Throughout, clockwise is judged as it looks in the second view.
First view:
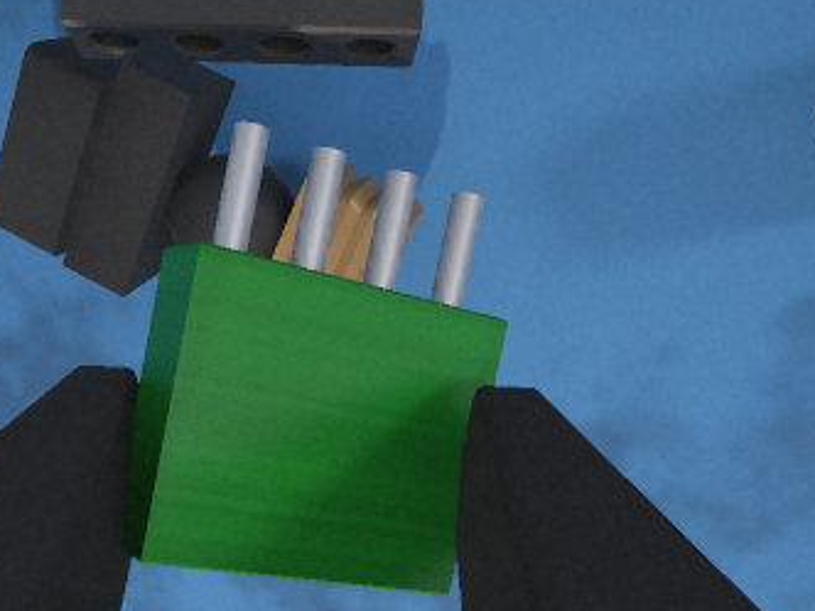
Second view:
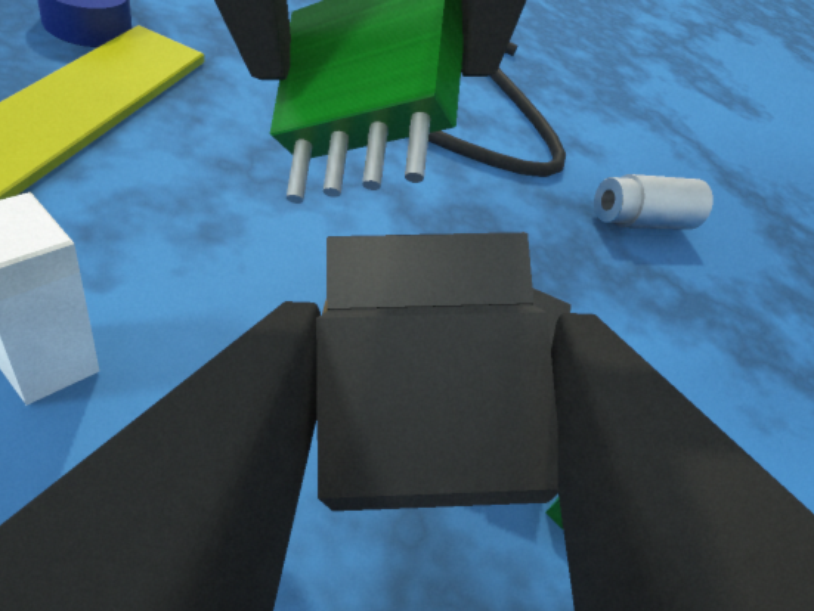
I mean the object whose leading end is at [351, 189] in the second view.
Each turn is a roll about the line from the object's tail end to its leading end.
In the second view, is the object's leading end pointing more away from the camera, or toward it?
toward
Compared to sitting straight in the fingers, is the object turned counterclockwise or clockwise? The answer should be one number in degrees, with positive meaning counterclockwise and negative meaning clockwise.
28
